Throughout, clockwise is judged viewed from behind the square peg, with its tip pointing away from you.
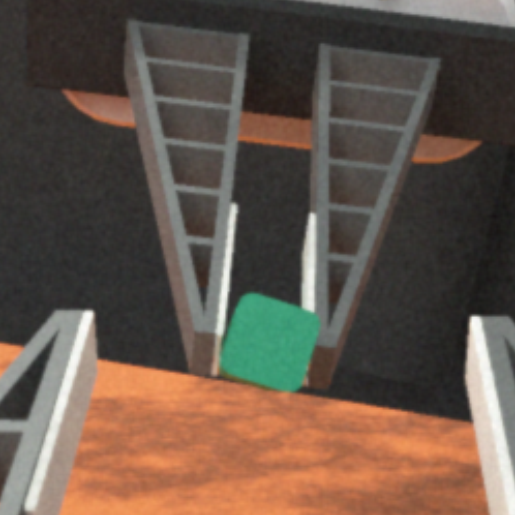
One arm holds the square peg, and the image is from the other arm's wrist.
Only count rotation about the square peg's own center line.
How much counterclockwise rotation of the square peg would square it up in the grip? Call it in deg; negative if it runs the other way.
-11
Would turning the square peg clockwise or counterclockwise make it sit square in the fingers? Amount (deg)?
clockwise, 11°
